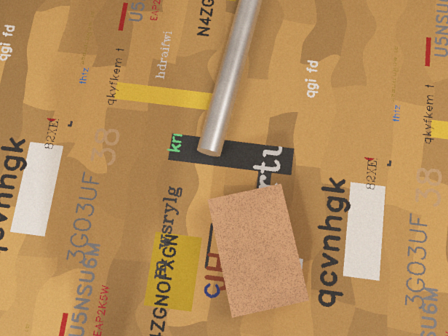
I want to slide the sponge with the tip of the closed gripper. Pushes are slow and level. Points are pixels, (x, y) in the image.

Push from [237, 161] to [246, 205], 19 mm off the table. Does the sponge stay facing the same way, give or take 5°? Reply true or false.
true

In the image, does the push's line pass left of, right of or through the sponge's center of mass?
Through it

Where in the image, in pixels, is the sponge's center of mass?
[256, 249]

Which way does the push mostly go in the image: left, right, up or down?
down
